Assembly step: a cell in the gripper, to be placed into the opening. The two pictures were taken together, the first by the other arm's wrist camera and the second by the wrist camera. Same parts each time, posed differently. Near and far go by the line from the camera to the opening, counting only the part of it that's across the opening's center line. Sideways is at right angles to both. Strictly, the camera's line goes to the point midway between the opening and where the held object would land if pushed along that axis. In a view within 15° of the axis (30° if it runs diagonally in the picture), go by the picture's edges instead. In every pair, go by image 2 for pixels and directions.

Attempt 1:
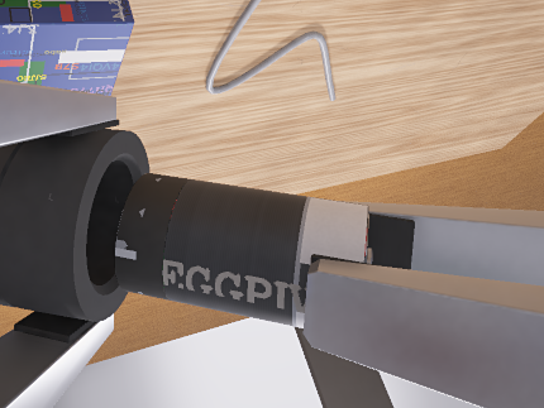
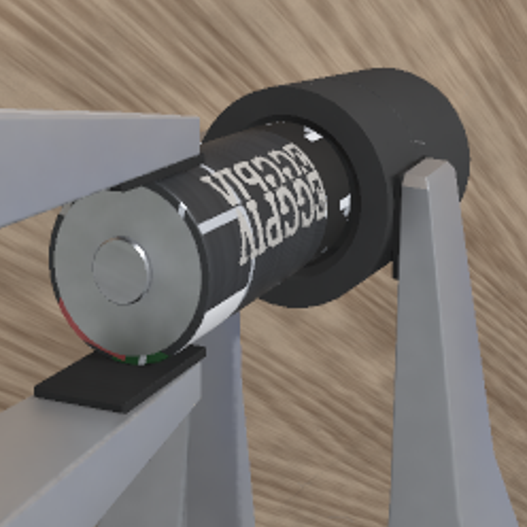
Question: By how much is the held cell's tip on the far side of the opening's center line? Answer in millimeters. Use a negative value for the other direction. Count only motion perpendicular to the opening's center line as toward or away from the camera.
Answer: -2.6
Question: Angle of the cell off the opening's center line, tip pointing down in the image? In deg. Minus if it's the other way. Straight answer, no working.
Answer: -2
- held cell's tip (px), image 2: (285, 192)
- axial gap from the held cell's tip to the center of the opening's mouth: 4.2 mm

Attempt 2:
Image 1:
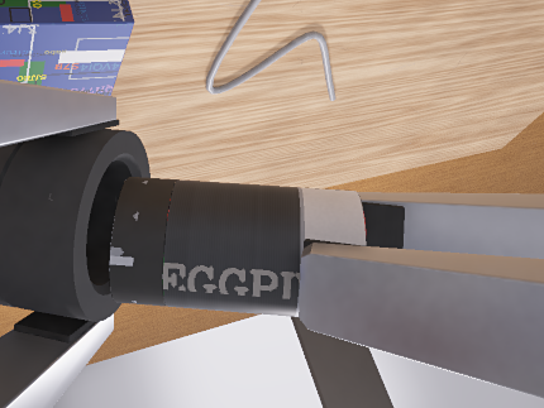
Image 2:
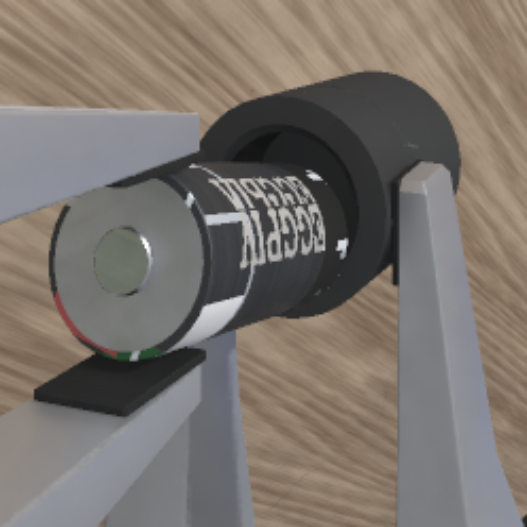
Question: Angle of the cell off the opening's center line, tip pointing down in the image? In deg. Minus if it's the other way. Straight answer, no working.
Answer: 9
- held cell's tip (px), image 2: (281, 235)
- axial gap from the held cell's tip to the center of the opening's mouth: 3.2 mm

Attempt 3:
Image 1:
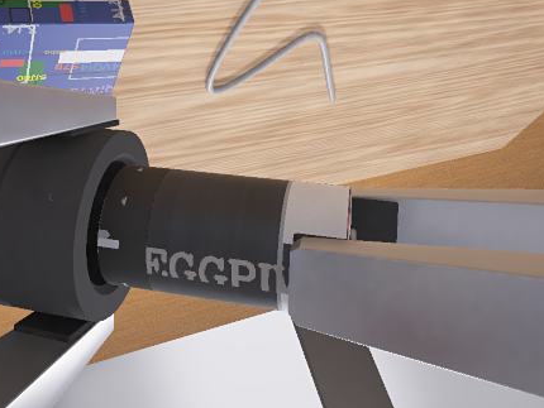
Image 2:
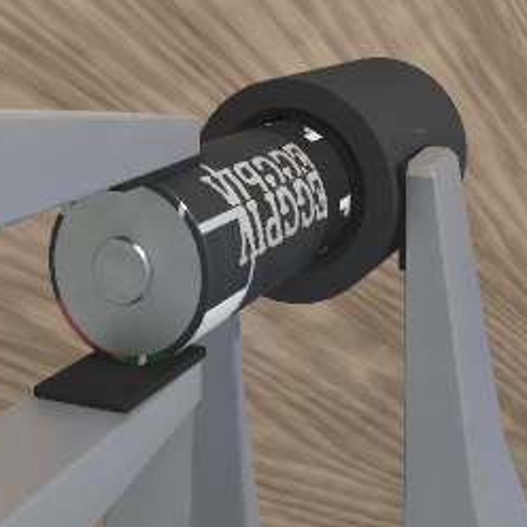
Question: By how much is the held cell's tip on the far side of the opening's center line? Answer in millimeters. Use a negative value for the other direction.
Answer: 0.0
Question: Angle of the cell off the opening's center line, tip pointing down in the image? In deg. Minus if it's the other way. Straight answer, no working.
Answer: 0
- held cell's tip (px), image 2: (285, 192)
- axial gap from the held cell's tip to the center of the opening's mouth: 0.9 mm

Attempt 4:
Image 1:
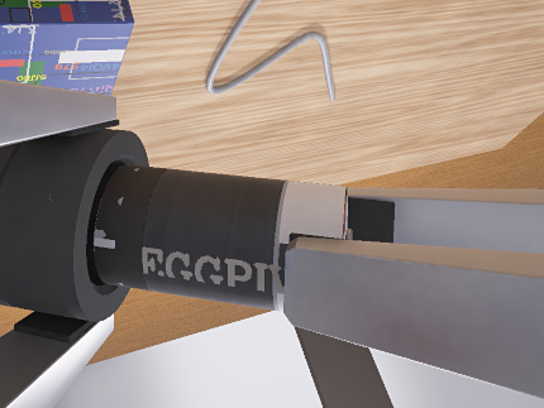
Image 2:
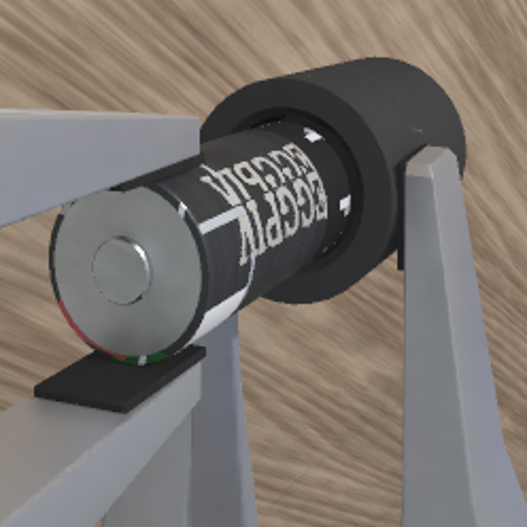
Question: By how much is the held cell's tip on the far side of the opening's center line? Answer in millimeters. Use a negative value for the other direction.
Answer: 0.1
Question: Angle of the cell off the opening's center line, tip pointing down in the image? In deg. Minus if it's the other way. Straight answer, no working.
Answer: 0
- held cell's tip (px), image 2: (285, 192)
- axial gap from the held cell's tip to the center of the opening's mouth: 0.2 mm

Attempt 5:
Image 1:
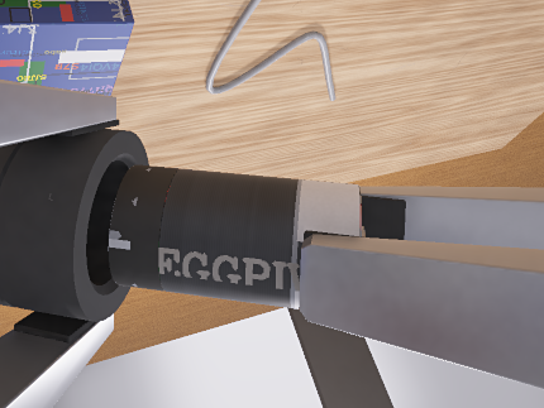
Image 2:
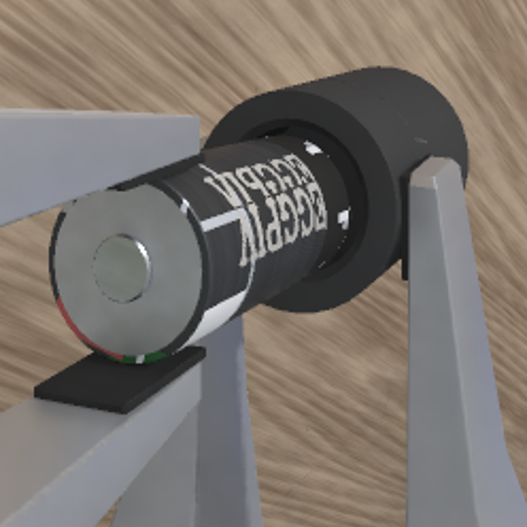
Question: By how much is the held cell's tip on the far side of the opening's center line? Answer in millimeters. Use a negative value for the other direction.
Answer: 0.3
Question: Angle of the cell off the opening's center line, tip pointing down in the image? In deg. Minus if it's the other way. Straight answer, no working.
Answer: 3
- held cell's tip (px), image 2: (283, 206)
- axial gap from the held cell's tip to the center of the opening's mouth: 2.7 mm

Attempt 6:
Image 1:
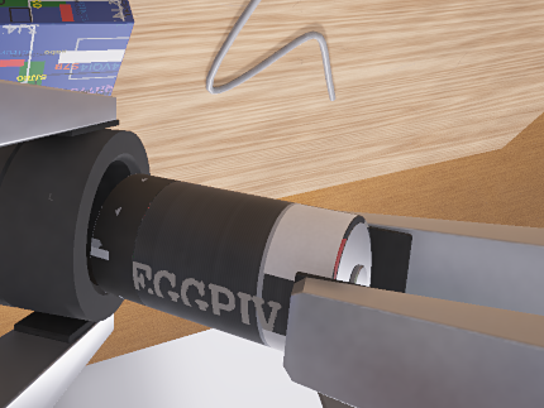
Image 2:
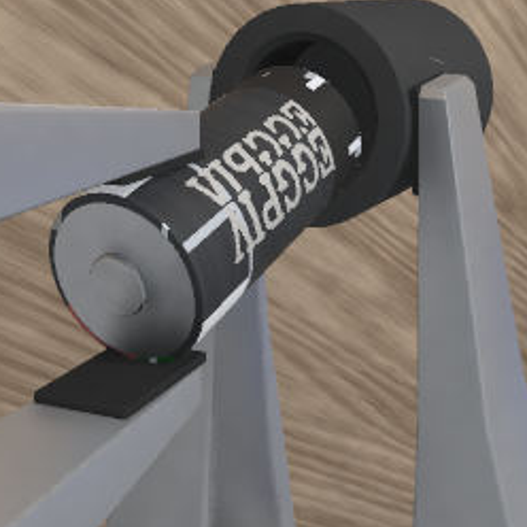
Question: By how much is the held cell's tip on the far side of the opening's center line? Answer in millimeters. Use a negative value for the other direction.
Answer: -0.2
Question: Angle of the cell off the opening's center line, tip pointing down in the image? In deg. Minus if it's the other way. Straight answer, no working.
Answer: -15
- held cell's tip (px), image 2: (296, 132)
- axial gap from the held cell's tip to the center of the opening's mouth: 3.9 mm
